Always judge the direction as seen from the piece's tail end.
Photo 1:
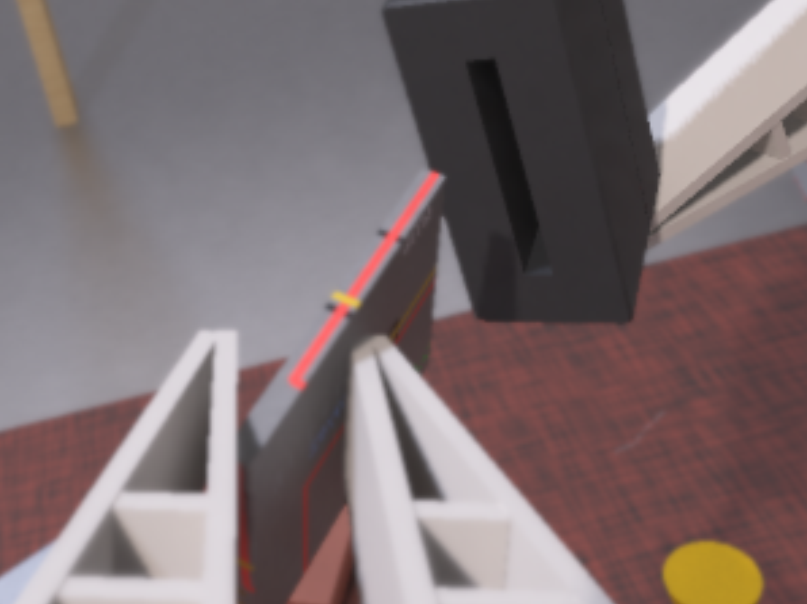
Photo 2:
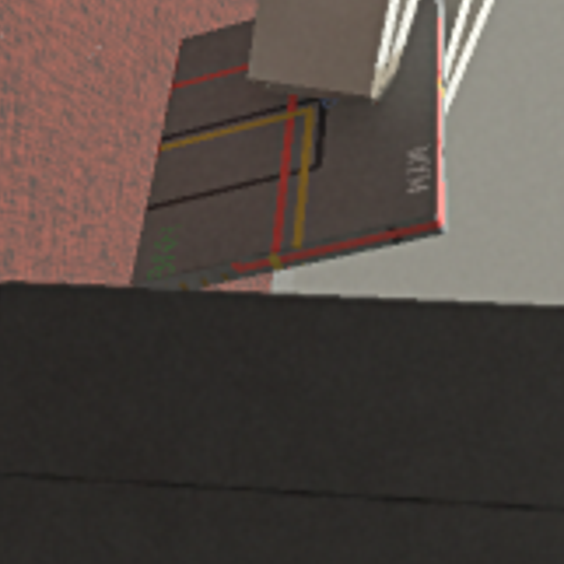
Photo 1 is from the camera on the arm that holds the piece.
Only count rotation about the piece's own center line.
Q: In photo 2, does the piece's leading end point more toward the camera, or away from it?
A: Toward
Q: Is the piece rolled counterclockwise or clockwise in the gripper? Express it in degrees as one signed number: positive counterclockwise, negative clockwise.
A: +4
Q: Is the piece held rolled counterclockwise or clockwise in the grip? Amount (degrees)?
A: 4 degrees counterclockwise
